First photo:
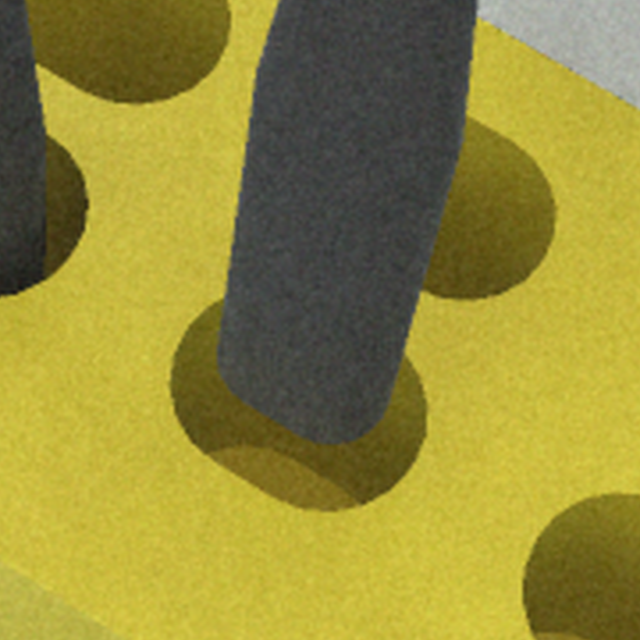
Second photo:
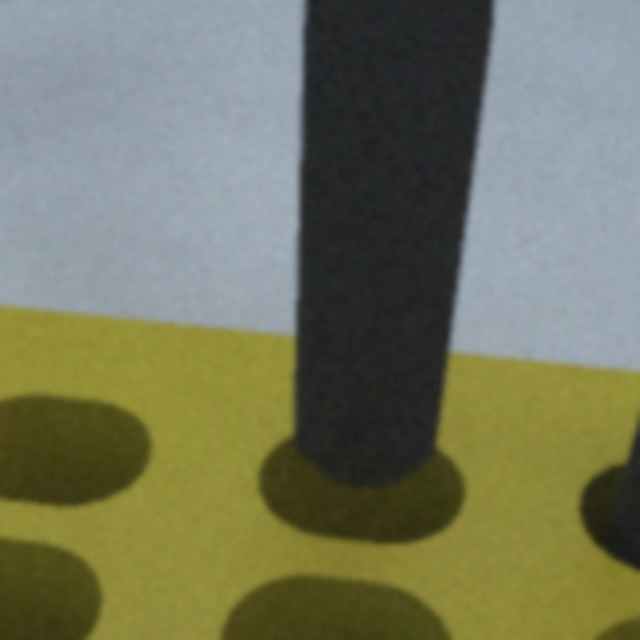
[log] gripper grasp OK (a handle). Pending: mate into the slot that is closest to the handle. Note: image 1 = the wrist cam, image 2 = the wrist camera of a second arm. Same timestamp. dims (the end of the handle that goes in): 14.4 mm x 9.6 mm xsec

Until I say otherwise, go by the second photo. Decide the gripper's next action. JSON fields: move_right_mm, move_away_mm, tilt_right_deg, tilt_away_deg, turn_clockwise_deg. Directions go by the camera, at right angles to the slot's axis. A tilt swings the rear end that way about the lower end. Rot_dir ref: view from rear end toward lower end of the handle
{"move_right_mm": 0.1, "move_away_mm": -0.3, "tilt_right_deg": 0, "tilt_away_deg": 0, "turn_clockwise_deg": 0}
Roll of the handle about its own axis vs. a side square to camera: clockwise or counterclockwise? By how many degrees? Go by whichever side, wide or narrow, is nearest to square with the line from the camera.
clockwise, 3 deg
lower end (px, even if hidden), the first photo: (300, 390)
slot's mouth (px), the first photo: (299, 396)
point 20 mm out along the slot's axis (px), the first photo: (321, 290)
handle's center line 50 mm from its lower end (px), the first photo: (364, 85)
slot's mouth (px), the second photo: (361, 483)
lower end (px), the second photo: (362, 467)
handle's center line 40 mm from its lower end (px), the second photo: (391, 106)
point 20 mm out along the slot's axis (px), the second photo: (374, 328)
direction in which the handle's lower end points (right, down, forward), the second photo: [-0.02, 0.70, 0.72]
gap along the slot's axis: 2.0 mm
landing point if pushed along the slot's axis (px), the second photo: (361, 480)
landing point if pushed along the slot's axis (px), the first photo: (297, 400)
